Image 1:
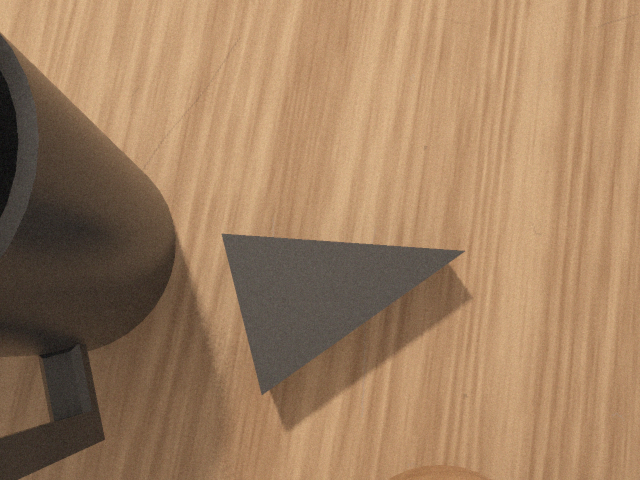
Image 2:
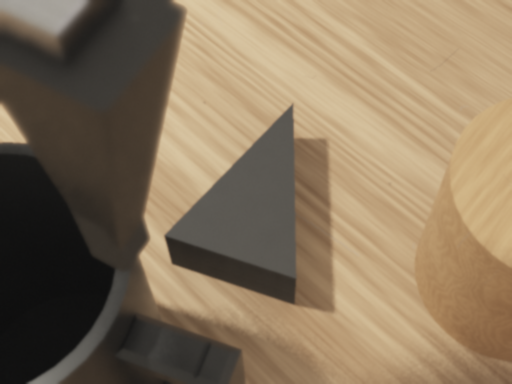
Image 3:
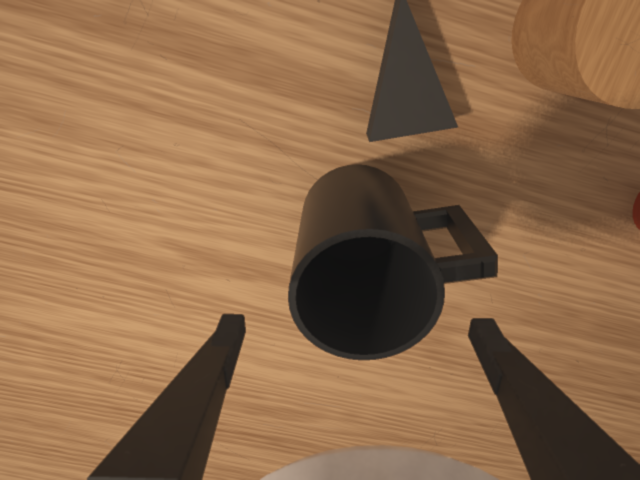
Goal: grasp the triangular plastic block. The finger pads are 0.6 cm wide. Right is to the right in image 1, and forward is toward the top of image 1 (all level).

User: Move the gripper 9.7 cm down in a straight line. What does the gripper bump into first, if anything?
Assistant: The mug
